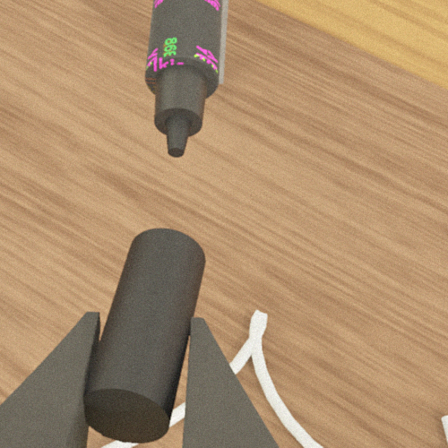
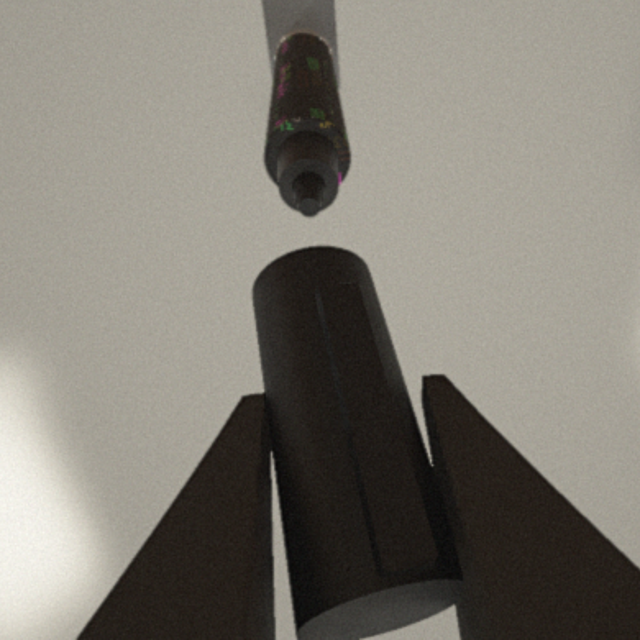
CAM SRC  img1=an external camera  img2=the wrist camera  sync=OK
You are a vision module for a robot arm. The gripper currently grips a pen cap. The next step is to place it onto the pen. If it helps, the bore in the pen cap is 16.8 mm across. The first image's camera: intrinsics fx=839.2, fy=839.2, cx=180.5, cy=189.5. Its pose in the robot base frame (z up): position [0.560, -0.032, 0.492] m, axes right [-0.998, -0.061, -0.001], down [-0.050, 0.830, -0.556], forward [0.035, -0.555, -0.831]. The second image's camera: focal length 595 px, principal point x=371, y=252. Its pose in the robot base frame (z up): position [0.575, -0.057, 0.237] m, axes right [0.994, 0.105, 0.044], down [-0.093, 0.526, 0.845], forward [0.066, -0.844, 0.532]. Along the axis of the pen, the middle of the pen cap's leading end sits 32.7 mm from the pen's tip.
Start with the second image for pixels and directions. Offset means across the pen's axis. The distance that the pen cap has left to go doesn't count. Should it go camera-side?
No.
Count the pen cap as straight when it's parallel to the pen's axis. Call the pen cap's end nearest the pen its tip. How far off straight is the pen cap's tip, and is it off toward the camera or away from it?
14°, toward the camera
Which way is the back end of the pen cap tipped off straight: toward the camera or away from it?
The back end is tipped away from the camera.
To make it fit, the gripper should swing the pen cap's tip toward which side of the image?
Right
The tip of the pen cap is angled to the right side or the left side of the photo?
It is angled to the left side.
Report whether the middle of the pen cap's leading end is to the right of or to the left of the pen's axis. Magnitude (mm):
0.0 mm
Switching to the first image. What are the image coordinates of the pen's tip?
x=175, y=152
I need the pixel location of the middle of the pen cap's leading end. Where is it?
x=167, y=255
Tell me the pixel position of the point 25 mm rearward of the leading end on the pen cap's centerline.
x=148, y=327
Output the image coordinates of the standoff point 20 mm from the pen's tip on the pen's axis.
x=171, y=211
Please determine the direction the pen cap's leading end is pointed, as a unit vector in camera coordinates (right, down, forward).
[0.18, -0.65, 0.74]
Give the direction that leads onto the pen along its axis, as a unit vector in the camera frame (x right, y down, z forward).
[0.06, -0.83, 0.56]
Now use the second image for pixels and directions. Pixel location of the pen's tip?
x=309, y=208
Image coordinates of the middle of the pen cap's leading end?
x=312, y=287
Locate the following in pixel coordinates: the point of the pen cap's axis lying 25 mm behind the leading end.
x=340, y=416
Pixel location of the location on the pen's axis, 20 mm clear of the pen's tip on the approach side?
x=311, y=256
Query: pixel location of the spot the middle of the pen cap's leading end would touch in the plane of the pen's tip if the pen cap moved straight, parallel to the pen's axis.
x=309, y=201
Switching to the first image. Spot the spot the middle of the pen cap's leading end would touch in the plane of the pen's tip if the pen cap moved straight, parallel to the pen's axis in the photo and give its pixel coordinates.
x=175, y=156
